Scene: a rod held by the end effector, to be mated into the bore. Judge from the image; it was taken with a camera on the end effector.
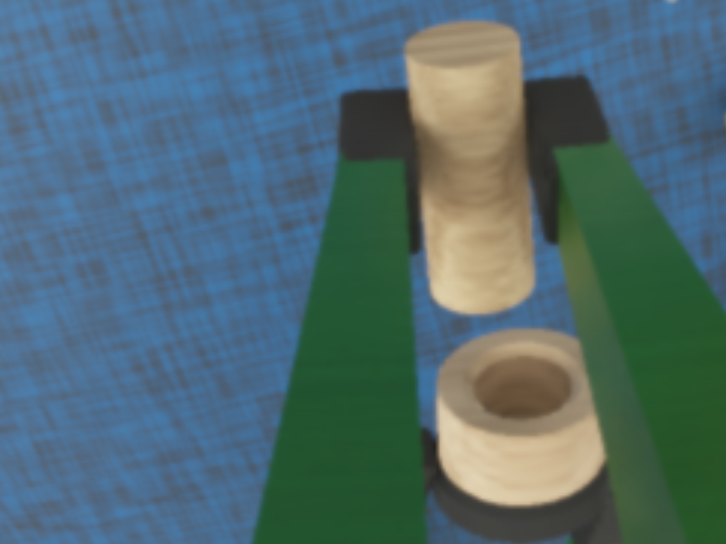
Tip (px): [482, 282]
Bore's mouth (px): [523, 379]
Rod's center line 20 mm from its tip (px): [472, 157]
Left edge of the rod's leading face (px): [430, 285]
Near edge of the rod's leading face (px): [482, 313]
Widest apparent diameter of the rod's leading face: 104 px
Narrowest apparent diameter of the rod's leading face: 59 px
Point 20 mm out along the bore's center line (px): [522, 276]
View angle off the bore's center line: 48.6°
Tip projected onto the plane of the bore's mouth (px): [486, 411]
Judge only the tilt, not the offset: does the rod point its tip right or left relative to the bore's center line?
Right
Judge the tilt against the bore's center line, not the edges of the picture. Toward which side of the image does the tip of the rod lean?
Right
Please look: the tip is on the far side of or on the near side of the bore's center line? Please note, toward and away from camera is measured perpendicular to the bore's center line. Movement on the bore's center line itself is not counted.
Near side
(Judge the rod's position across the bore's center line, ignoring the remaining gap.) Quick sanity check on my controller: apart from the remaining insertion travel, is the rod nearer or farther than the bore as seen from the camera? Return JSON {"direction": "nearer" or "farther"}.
{"direction": "nearer"}
